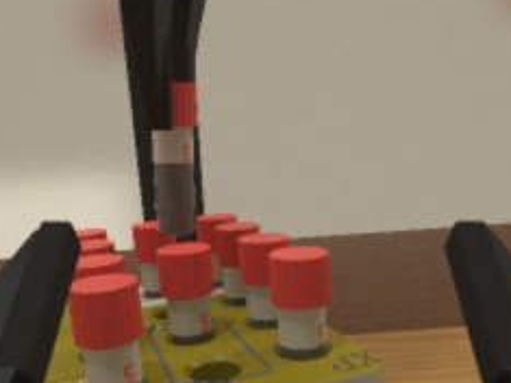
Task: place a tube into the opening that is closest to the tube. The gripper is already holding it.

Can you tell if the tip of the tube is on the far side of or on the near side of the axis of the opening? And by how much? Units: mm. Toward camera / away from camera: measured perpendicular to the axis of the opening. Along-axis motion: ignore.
Unclear from this view: somewhere between 1.0 mm to the near side and 10.0 mm to the far side. I'd look again from closer, or from another side.
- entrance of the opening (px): (174, 311)
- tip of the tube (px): (176, 232)
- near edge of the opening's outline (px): (174, 317)
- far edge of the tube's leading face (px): (175, 228)
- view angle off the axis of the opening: 71.5°
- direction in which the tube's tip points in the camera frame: [-0.01, 0.97, 0.25]
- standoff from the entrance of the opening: 29.9 mm
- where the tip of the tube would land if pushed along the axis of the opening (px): (183, 308)
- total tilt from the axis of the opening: 4.3°
